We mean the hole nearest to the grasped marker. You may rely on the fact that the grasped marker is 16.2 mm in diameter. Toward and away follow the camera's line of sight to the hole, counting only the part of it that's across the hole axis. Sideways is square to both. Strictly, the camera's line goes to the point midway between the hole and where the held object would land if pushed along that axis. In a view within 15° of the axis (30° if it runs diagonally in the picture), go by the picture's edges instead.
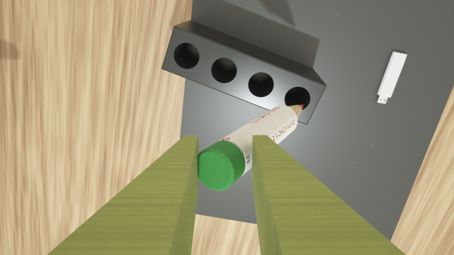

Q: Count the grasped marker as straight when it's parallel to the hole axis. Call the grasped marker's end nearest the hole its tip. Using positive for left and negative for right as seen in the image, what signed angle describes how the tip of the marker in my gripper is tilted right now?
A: -20°
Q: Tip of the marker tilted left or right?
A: Right
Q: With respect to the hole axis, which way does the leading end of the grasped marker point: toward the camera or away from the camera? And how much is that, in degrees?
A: 14 deg away
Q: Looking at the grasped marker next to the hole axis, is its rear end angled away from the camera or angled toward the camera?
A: Toward
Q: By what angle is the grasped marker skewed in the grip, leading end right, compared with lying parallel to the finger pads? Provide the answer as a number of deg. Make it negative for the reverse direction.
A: 29
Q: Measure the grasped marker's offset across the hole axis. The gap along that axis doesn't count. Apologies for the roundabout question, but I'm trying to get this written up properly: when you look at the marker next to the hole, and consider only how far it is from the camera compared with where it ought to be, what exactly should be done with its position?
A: Move it farther from the camera
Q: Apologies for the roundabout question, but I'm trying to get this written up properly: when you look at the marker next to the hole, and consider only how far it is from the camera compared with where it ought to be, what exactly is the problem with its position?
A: It's too close to the camera
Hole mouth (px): [297, 99]
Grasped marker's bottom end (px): [302, 105]
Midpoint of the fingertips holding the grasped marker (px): [225, 155]
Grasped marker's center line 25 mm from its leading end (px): [289, 114]
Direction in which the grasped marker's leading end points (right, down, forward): [0.47, -0.26, 0.84]
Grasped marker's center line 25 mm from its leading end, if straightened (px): [307, 118]
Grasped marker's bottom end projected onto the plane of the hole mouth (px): [296, 91]
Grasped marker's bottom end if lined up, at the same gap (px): [303, 113]
